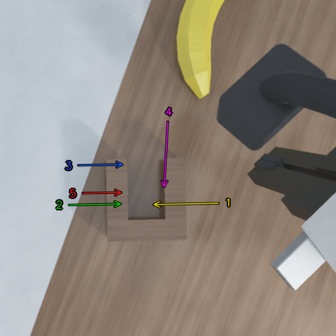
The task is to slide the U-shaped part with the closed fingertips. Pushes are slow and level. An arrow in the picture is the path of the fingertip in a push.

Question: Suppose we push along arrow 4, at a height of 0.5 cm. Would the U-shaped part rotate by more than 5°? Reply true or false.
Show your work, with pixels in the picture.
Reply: The push goes from [167, 121] to [164, 186].
In the picture, it goes mostly down.
The center of mass is at [145, 204].
The push's line passes right of the center of mass.
Pushing down, right of the center of mass, turns it clockwise.
Answer: true
